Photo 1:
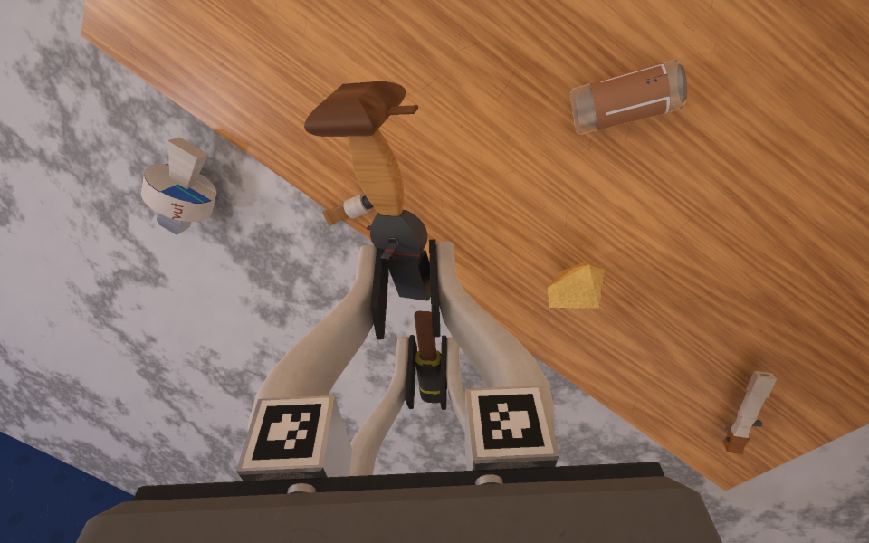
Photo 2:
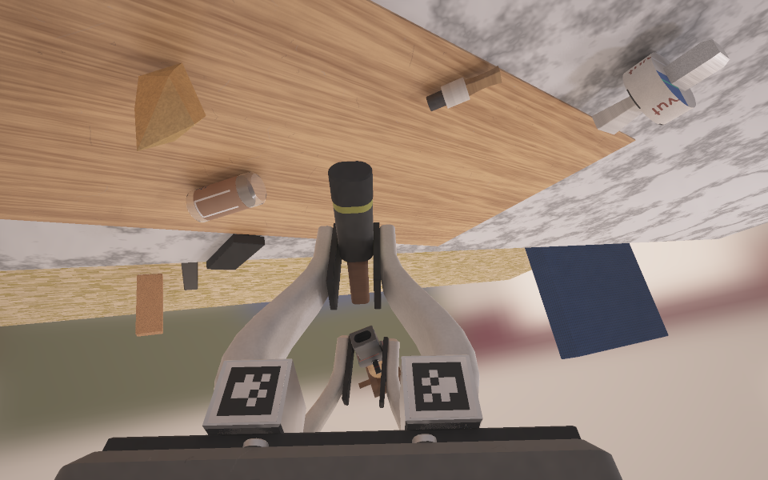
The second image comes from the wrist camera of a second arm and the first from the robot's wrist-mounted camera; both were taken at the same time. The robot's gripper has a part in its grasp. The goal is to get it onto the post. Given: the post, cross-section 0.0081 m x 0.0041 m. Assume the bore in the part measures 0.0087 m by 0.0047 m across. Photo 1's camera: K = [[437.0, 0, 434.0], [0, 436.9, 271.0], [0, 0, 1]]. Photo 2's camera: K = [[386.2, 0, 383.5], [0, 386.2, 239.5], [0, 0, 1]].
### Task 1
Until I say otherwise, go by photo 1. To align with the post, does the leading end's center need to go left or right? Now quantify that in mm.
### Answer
Right, 1.1 mm
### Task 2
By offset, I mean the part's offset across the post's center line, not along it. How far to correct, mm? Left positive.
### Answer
-1.1 mm
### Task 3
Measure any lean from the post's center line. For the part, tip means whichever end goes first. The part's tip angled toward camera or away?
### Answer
toward
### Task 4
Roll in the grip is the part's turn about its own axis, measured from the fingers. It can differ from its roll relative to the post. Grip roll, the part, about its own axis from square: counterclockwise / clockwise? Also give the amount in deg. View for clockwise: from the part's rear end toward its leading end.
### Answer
Clockwise, 23 deg
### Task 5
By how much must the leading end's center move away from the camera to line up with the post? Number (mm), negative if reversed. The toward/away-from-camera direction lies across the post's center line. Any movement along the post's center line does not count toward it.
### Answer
6.0
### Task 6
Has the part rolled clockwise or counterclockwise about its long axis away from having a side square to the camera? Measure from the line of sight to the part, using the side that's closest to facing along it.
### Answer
Clockwise
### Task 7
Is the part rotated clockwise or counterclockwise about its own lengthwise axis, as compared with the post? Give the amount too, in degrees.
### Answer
Clockwise, 14 deg
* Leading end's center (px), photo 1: [417, 291]
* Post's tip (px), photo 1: [423, 315]
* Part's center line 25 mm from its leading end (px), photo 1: [400, 239]
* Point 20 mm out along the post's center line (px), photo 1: [420, 284]
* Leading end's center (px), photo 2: [362, 336]
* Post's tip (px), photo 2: [360, 300]
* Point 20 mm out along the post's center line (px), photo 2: [362, 321]
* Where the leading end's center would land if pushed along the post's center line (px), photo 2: [360, 312]
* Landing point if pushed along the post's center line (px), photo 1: [422, 327]
